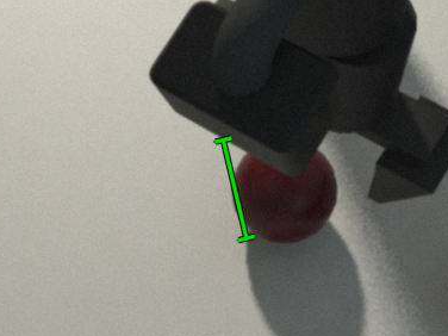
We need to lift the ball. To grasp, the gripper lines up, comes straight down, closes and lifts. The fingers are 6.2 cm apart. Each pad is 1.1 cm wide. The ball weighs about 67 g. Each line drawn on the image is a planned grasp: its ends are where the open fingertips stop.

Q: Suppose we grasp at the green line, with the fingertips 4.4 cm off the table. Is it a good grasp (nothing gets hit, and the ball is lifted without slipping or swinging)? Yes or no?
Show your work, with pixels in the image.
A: Open fingertips: (223, 139) and (246, 238)
Way in: clear.
The fingers overlap it by 0.4 cm from their tips.
They meet a corner or a slope.
That's too steep for friction to hold.
Answer: No
